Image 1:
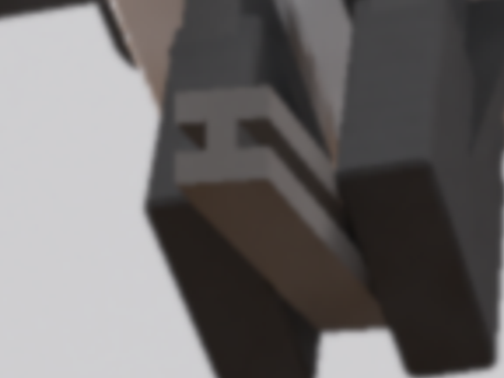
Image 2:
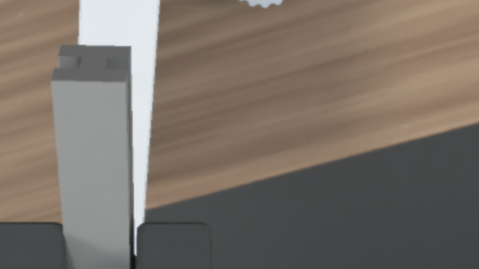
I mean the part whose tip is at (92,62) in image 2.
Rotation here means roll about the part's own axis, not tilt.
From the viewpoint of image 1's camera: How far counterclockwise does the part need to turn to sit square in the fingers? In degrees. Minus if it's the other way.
5

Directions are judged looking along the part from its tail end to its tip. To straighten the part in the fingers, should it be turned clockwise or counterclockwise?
Clockwise
